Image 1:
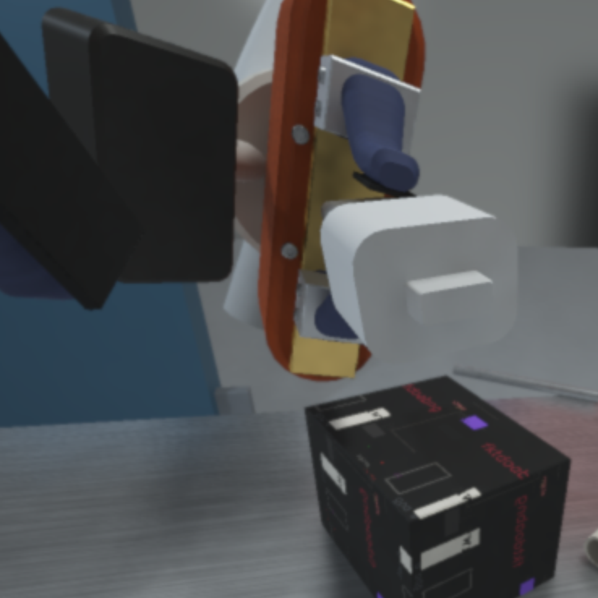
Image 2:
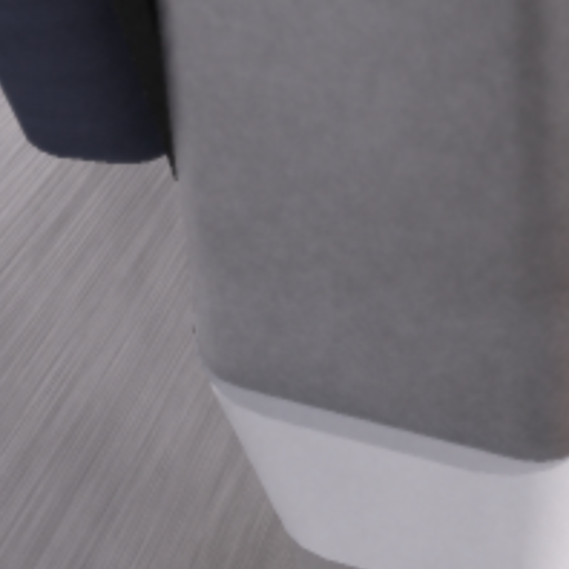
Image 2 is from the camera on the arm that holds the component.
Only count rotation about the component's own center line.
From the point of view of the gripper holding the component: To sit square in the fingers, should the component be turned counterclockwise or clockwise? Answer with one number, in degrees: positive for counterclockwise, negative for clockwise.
+18
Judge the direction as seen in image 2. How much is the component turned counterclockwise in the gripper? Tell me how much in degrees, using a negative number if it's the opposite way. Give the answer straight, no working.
-18
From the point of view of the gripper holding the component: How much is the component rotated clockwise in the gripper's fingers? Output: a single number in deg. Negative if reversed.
+18
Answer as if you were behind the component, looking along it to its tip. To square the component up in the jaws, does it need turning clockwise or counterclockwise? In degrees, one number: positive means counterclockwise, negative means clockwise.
+18
